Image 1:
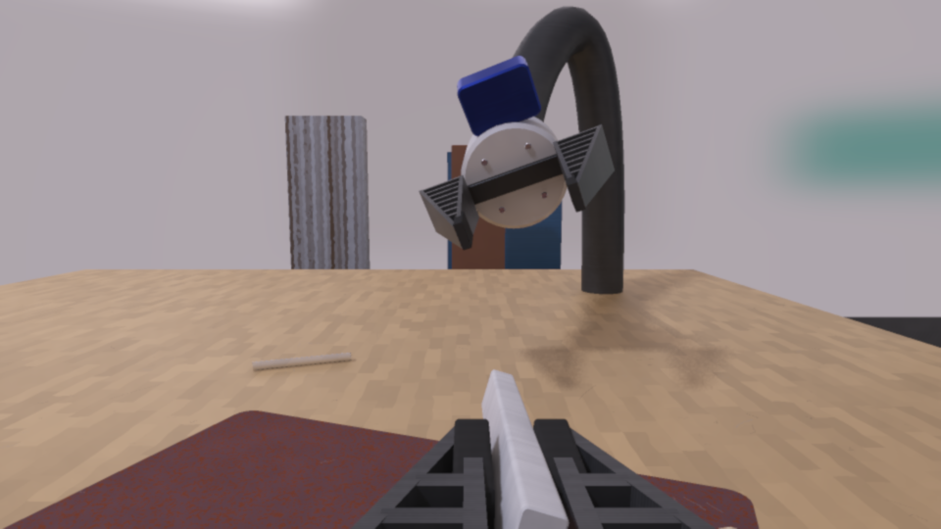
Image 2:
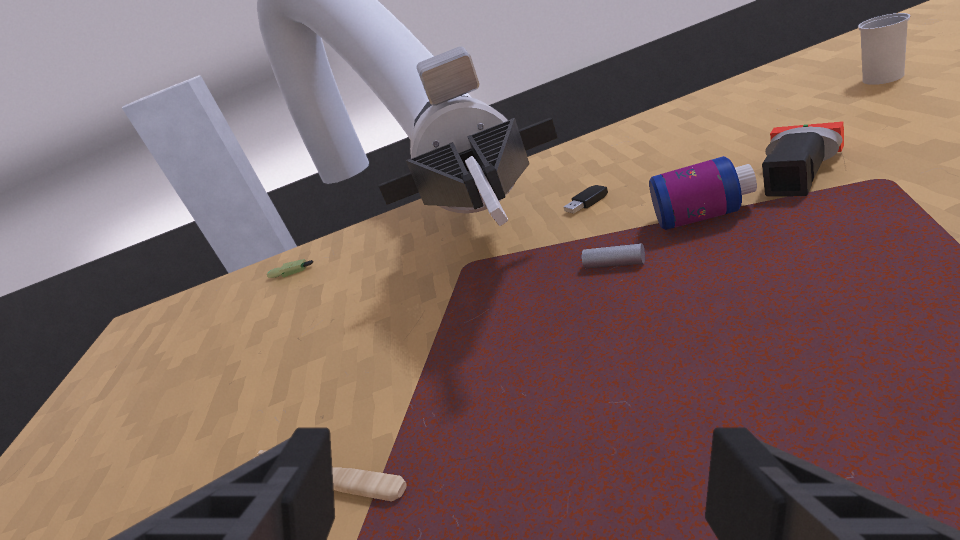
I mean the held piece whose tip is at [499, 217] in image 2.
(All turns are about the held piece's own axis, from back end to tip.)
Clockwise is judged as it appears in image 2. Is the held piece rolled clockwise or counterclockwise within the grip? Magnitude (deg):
Counterclockwise, 16 degrees
